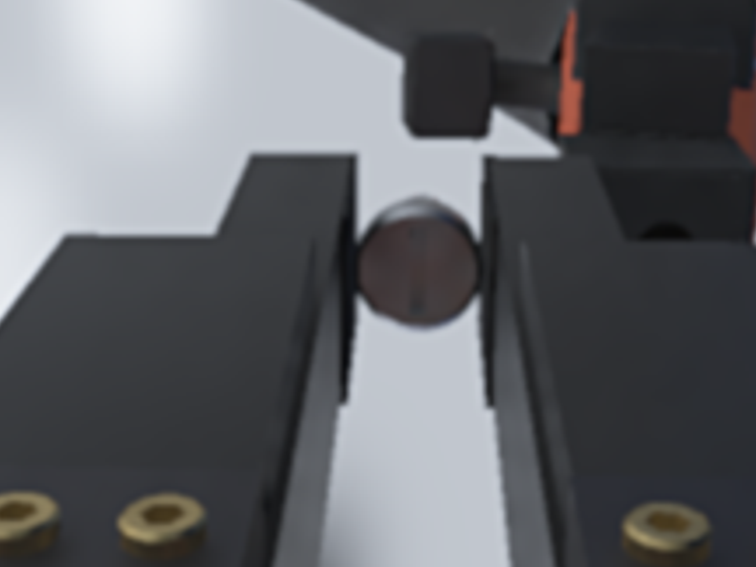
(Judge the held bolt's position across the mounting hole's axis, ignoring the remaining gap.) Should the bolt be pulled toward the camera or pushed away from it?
pushed

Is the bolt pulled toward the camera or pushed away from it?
pulled

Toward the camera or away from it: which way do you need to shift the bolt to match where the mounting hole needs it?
Away

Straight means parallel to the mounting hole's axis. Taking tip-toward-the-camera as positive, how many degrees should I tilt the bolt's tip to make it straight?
7 degrees

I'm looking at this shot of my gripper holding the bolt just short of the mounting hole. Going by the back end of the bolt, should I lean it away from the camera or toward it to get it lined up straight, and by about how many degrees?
Away from the camera, 7°

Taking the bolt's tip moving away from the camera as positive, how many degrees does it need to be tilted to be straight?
-7°

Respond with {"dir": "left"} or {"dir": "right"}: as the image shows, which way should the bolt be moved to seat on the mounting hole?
{"dir": "right"}

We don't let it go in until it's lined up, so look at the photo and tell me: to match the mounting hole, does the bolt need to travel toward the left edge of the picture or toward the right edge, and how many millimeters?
Toward the right edge, 31.7 mm
